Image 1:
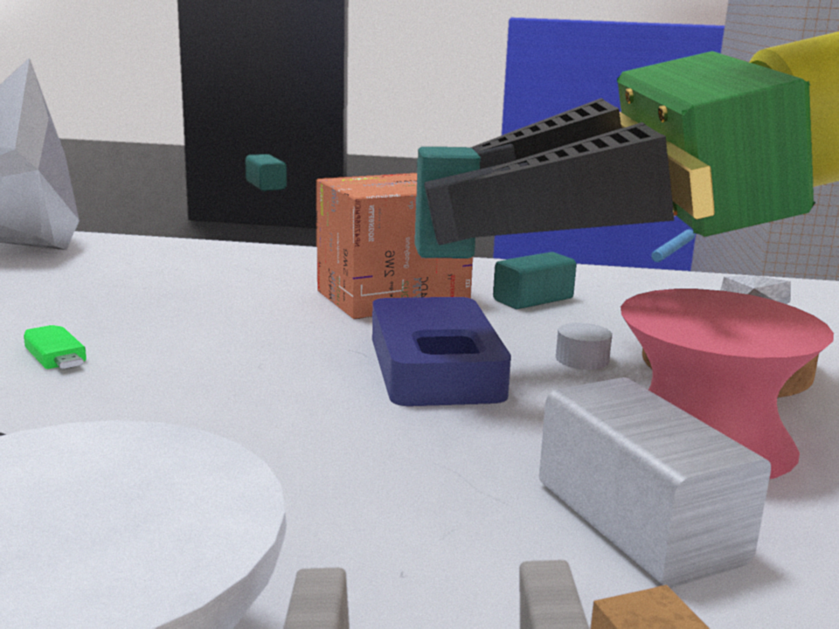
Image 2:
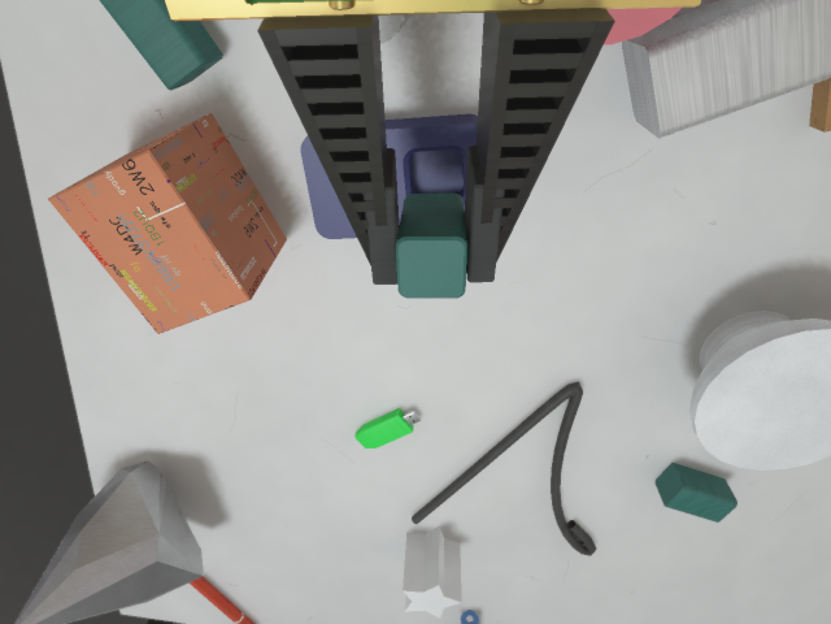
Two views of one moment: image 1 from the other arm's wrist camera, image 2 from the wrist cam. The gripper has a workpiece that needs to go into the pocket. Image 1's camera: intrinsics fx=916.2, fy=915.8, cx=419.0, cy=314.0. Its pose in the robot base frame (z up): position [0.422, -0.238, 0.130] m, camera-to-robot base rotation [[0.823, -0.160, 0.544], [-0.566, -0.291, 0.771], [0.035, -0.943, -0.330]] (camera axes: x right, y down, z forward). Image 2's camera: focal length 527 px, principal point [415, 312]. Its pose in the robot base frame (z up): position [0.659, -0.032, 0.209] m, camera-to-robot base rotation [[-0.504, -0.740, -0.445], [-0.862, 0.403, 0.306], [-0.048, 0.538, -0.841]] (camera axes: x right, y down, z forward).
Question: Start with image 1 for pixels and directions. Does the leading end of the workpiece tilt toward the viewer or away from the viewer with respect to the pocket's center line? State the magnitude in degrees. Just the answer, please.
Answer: 0°

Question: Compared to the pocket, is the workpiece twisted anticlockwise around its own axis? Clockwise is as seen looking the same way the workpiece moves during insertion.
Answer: no

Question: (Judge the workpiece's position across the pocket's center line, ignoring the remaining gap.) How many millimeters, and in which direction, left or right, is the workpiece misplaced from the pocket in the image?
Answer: 2.9 mm, left

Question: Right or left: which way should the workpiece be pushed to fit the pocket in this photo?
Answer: It should be pushed to the right.
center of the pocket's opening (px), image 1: [448, 341]
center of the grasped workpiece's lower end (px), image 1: [444, 251]
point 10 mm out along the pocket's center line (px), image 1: [449, 314]
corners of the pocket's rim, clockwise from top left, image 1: [415, 331], [470, 330], [482, 351], [424, 352]
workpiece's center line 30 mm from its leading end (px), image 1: [448, 163]
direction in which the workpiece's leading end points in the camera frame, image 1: [-0.03, 0.94, 0.33]
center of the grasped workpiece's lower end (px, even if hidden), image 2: [433, 220]
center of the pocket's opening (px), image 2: [436, 179]
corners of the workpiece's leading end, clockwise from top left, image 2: [406, 195], [461, 194], [459, 244], [408, 244]
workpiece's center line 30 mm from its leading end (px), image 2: [431, 263]
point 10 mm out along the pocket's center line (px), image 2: [436, 188]
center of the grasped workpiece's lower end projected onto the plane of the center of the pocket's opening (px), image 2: [435, 186]
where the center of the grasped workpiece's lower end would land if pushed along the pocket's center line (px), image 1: [440, 340]
